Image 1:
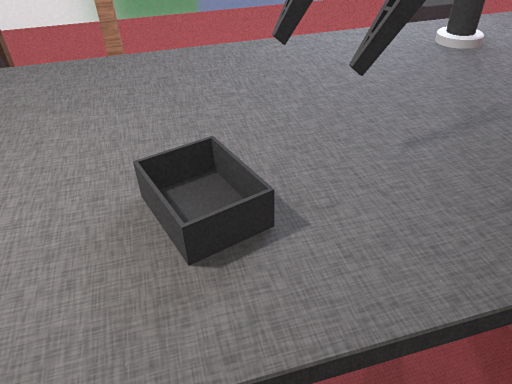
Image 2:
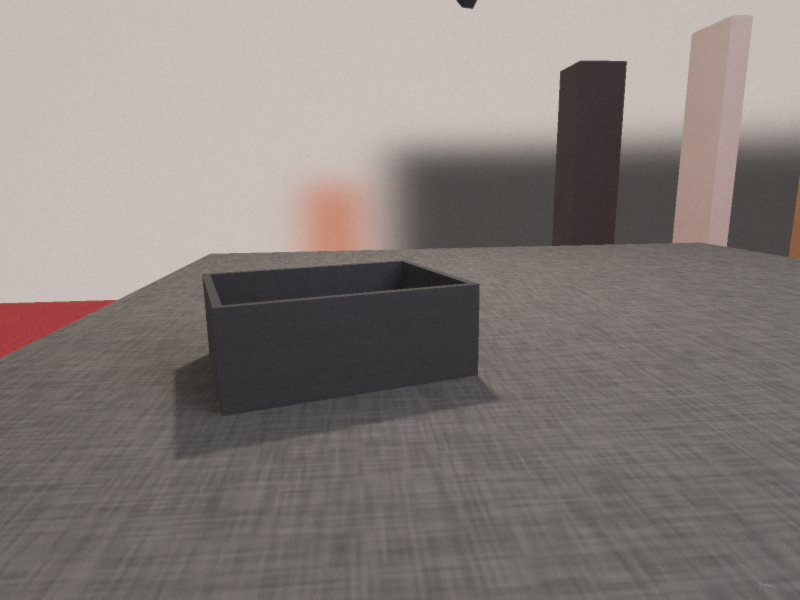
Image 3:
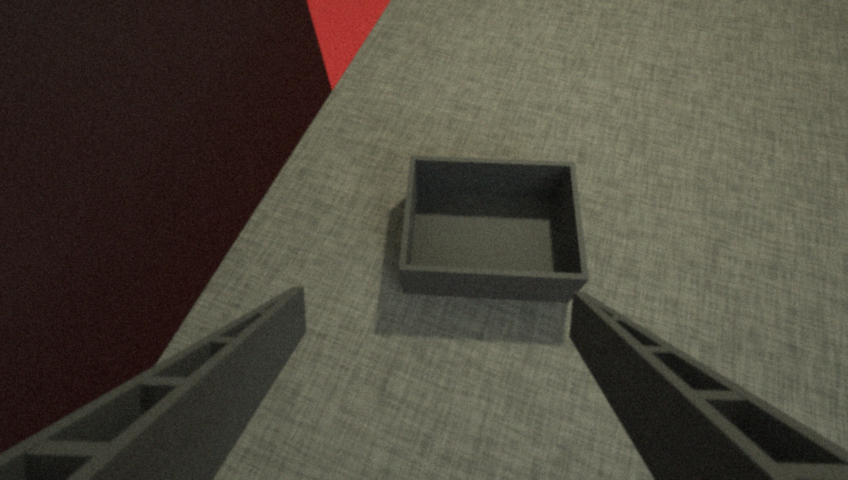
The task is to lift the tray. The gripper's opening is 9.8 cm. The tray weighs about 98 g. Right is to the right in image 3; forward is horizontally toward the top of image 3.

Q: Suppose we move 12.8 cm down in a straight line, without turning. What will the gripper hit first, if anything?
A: Nothing
